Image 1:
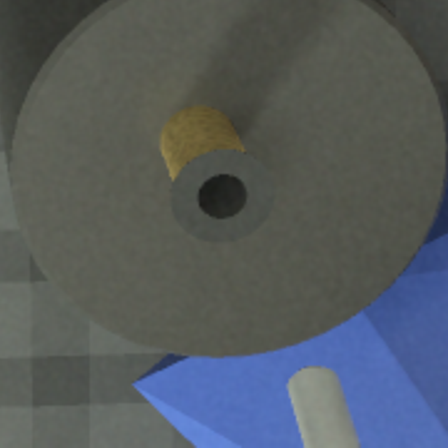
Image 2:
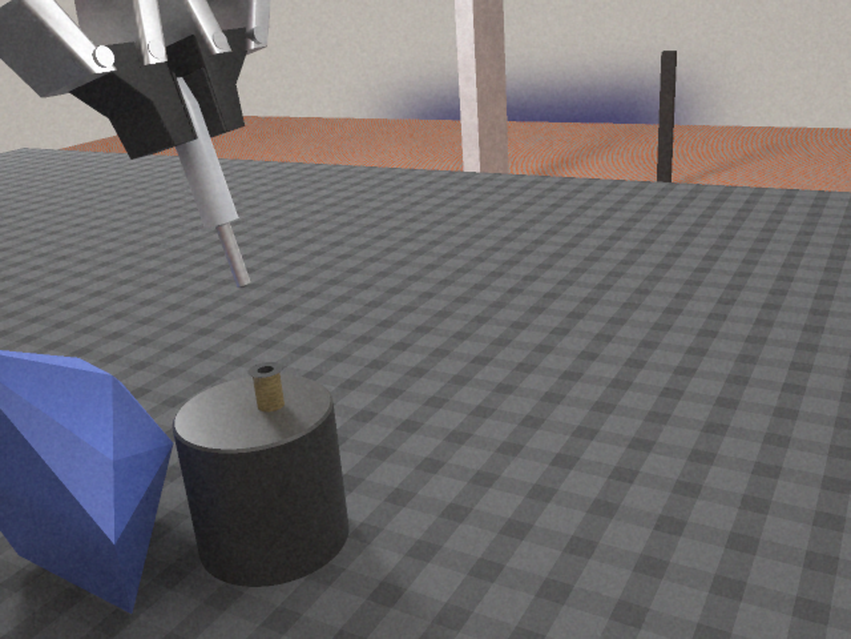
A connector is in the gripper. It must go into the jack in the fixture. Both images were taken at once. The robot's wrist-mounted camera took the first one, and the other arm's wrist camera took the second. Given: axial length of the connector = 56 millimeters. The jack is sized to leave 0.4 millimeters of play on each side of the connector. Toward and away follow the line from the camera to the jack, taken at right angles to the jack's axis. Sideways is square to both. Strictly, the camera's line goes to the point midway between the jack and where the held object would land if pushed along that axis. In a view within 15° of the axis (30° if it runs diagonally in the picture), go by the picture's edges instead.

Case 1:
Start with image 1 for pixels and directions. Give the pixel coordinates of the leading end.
[311, 377]
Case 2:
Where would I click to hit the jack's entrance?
[222, 196]
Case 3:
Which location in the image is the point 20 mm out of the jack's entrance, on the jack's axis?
[276, 319]
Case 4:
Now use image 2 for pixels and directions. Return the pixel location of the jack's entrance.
[265, 369]
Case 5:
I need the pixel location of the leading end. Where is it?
[244, 286]
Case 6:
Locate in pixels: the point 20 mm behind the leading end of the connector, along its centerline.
[219, 215]
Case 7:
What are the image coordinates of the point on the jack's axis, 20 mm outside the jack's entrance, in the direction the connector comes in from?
[255, 304]
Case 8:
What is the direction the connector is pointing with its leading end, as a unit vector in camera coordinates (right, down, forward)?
[0.28, 0.93, 0.24]
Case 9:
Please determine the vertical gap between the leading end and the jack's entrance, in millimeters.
25.5
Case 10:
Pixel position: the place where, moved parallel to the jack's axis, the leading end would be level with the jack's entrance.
[258, 370]
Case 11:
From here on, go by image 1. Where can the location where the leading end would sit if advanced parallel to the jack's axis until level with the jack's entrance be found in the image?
[236, 210]
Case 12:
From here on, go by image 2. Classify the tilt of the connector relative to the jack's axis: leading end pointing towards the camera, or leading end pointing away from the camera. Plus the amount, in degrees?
11° towards
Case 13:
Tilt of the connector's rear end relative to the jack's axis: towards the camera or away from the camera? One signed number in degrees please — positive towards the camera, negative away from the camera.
-11
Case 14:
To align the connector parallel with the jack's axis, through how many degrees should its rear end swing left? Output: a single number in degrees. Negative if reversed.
-10
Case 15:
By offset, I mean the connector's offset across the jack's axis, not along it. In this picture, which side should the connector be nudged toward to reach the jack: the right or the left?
It should be nudged toward the right.
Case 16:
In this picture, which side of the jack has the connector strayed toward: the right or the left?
It has strayed toward the left.
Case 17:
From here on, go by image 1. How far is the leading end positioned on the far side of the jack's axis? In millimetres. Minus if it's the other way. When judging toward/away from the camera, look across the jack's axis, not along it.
1.9
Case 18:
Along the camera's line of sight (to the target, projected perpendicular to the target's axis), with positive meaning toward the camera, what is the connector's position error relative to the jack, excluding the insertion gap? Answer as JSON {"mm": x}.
{"mm": -1.9}
